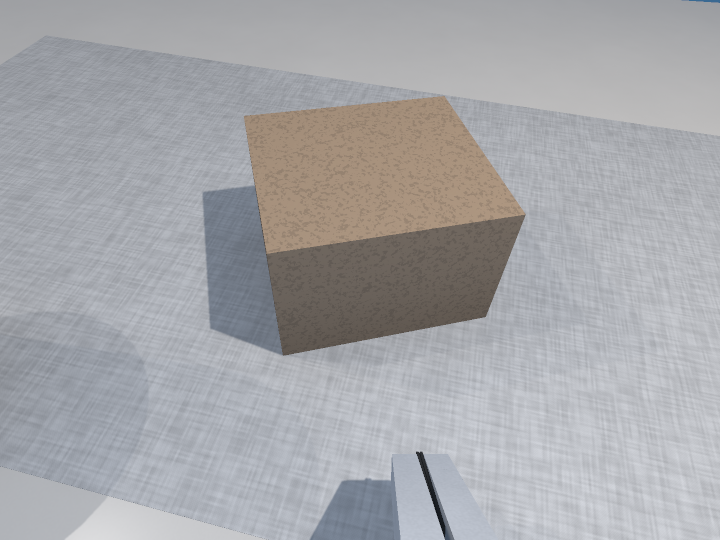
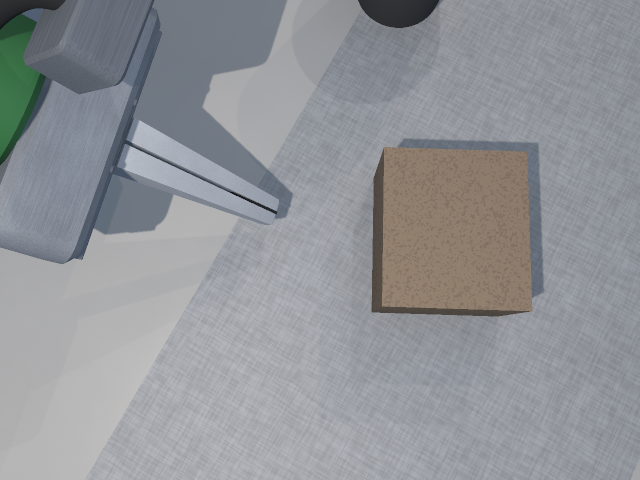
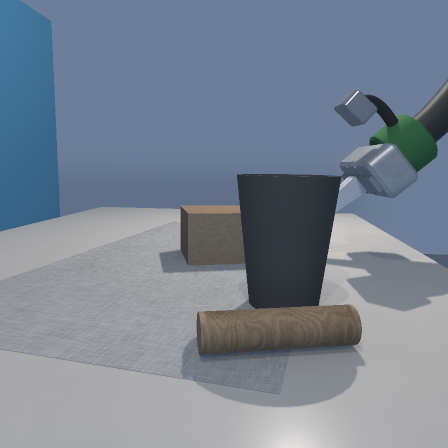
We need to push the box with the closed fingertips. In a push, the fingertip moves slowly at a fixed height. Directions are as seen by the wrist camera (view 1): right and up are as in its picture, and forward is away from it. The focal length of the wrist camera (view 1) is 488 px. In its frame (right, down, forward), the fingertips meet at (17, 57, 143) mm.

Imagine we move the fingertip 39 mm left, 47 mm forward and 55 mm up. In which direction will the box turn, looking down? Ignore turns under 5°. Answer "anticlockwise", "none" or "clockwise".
clockwise

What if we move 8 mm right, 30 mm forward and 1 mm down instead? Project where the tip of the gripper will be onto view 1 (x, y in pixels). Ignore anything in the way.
(431, 434)

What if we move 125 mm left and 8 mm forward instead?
(9, 456)
